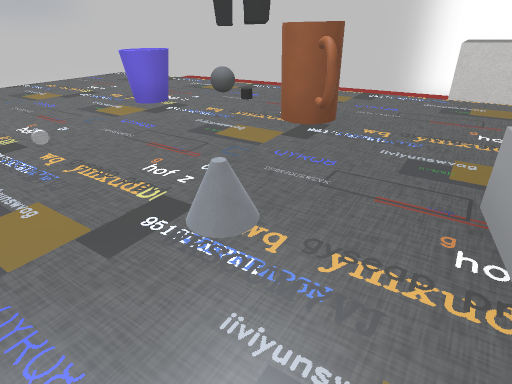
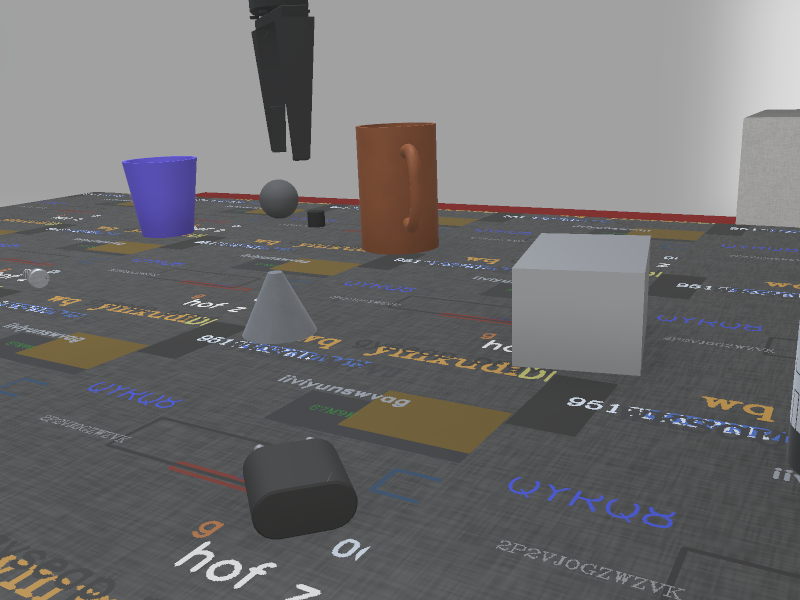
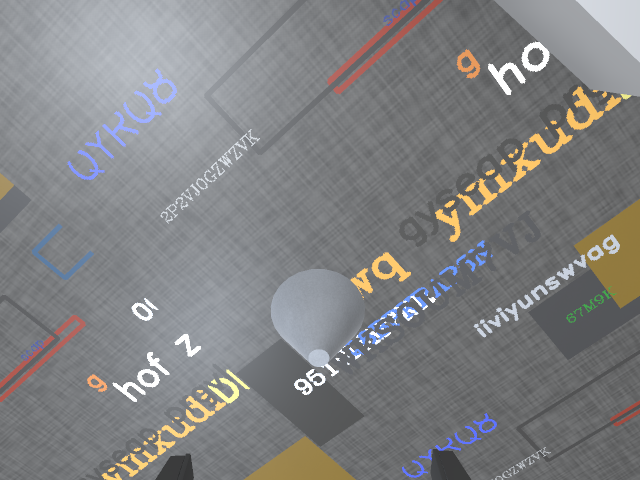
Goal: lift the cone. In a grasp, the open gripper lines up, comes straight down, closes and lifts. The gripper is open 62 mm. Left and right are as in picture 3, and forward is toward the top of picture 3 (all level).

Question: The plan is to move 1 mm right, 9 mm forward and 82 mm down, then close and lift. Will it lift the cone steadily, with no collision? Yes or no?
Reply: No

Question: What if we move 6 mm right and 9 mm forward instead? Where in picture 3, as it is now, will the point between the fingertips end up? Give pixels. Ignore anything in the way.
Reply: [334, 434]

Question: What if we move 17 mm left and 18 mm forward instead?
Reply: [244, 407]

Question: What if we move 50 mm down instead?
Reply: [312, 350]

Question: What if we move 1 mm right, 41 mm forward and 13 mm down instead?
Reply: [315, 298]

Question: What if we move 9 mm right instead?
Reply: [347, 462]

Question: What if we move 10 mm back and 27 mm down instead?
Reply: [312, 419]
